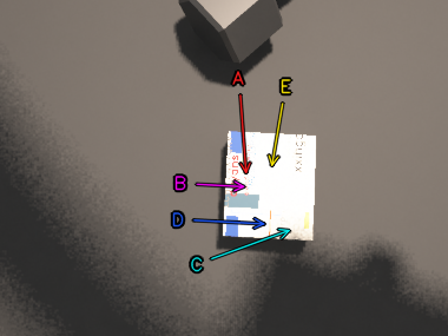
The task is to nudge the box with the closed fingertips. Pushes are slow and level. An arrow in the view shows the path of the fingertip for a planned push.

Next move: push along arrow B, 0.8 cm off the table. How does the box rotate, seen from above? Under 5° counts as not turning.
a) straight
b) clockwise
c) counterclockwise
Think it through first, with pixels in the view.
The push goes from [196, 184] to [243, 186].
In the view, it goes mostly right.
The center of mass is at [268, 187].
The push's line passes through the center of mass.
Pushing right, through the center of mass, slides it with almost no turn.
Answer: a
